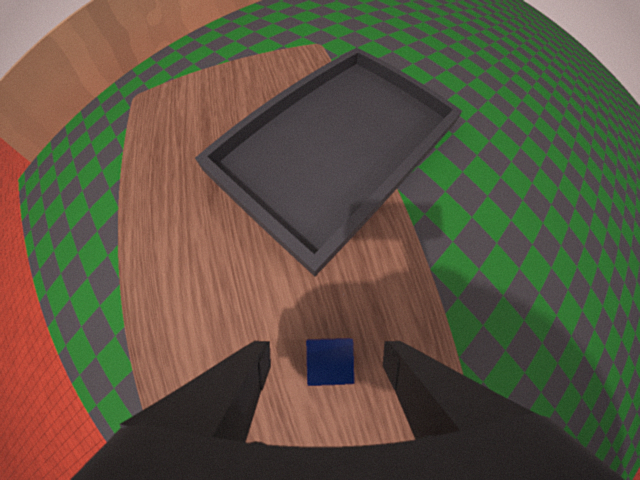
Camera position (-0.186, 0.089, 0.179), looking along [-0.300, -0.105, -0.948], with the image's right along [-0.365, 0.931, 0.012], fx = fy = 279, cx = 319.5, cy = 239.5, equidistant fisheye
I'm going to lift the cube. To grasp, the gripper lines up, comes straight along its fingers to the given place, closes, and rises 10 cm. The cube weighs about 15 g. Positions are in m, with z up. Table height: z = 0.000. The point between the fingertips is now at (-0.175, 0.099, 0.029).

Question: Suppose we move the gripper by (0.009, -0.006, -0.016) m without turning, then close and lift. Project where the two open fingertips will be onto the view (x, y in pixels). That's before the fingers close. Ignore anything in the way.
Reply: (260, 361) and (362, 362)

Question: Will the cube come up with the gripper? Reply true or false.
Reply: true

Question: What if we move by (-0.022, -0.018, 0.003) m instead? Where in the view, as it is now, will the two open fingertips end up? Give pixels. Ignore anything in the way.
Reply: (254, 302) and (367, 304)
